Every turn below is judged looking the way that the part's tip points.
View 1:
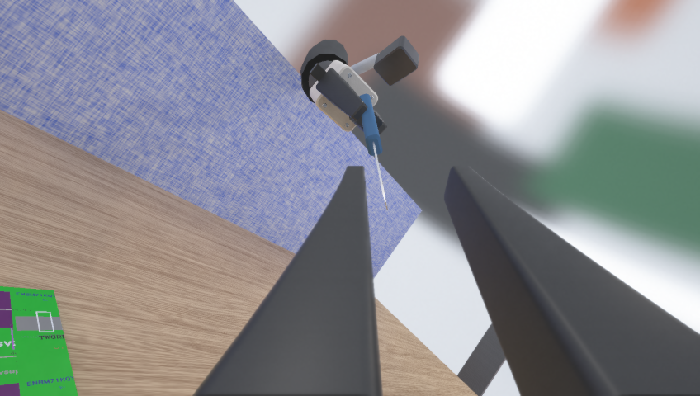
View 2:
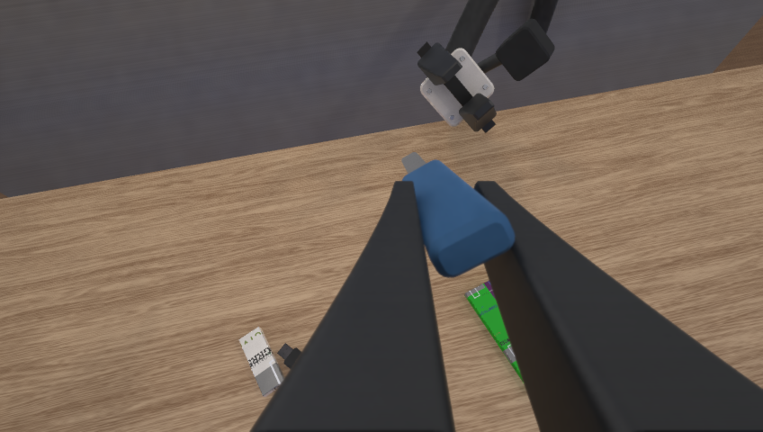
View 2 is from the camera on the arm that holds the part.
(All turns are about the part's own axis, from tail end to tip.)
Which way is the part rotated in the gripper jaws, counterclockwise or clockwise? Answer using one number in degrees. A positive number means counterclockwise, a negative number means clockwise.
30
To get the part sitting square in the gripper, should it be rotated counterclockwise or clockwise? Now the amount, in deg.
Clockwise, 30°
